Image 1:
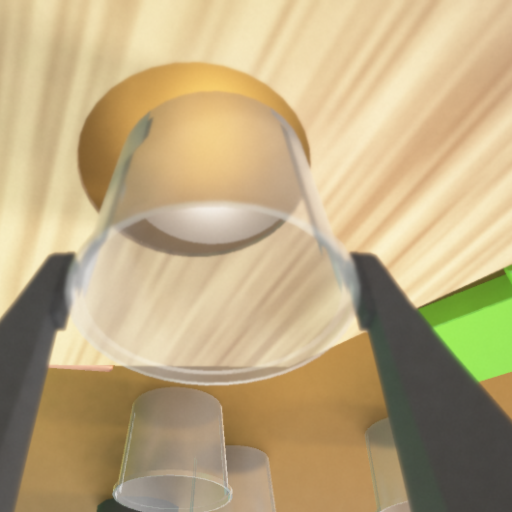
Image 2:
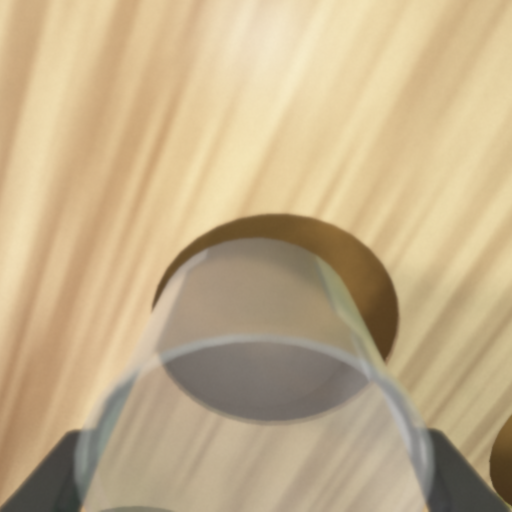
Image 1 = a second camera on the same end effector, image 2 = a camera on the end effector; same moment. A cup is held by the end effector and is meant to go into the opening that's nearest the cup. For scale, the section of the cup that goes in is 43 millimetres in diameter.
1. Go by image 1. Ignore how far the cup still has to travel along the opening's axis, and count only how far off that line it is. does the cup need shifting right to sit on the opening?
no
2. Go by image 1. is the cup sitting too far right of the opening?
yes
